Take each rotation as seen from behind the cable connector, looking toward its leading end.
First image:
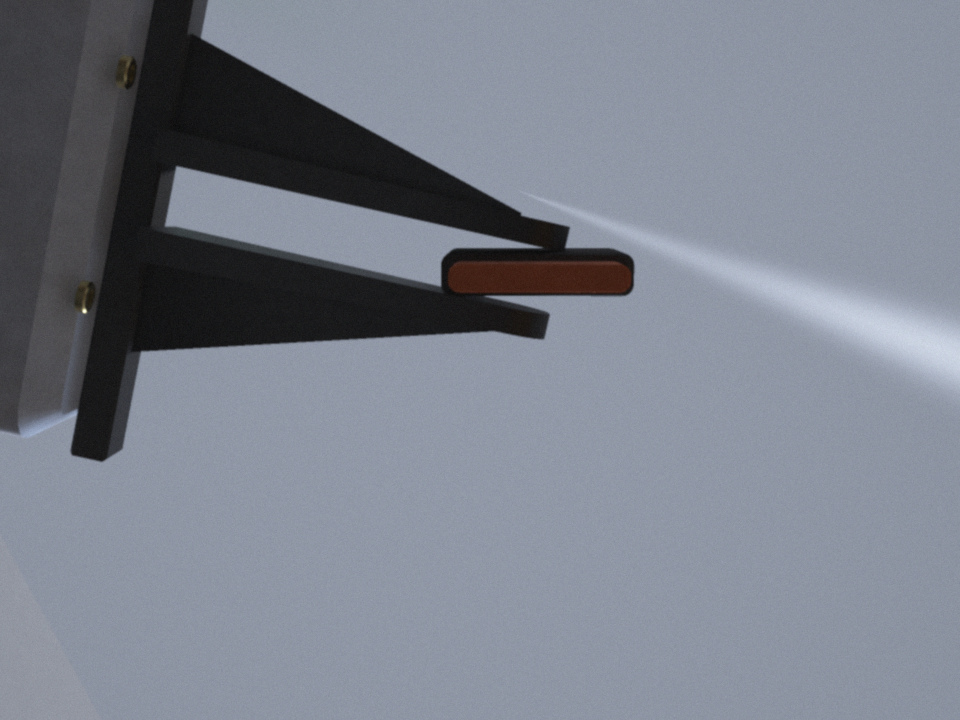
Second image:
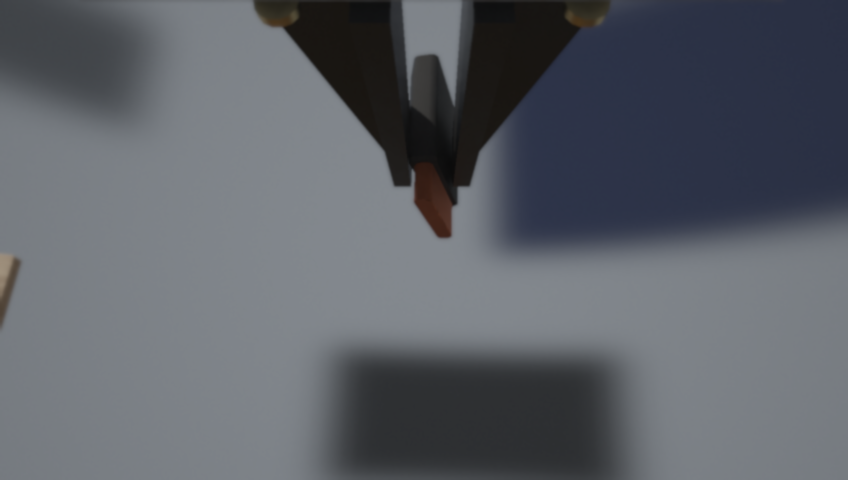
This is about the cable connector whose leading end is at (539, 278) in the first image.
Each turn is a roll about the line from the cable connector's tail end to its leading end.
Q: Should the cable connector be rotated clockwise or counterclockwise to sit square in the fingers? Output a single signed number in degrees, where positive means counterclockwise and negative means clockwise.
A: +12
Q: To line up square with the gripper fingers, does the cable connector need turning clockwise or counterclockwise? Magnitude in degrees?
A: 12° counterclockwise
